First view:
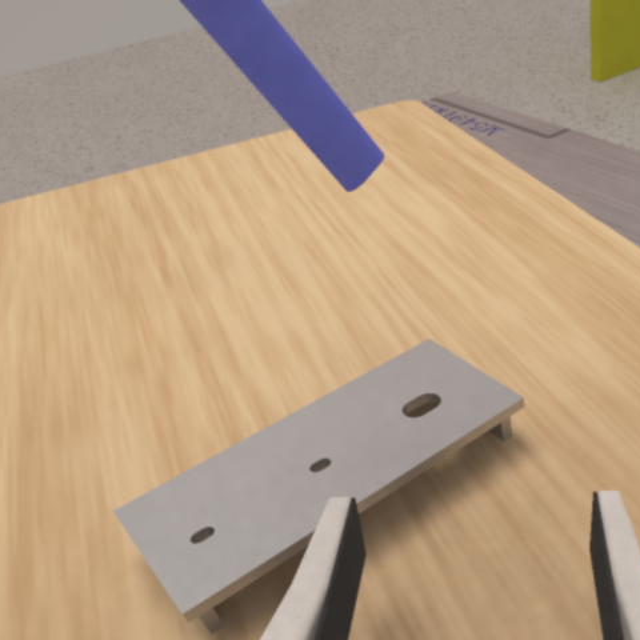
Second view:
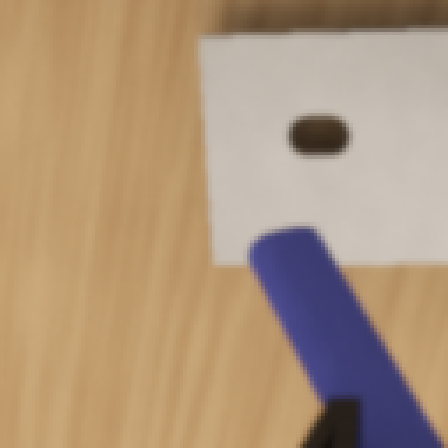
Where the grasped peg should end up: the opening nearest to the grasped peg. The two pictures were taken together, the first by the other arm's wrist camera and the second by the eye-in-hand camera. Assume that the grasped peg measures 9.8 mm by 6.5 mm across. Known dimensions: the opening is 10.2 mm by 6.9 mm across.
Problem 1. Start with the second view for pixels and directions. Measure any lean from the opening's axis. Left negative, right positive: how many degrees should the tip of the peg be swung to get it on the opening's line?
28°
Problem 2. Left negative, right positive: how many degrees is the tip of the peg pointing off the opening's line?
-28°
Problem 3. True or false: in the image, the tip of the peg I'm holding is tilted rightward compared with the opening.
False
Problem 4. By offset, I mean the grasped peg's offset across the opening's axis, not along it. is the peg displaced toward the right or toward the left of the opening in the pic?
toward the right
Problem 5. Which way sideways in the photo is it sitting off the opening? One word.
right
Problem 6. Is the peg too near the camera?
Yes
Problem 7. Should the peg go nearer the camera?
No
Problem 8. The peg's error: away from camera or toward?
Toward the camera.
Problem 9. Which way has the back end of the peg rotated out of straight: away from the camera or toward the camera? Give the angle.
Away from the camera, 7°
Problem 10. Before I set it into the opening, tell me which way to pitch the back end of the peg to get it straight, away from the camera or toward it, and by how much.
Toward the camera by 7°
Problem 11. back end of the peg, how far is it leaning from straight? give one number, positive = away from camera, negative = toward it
+7°
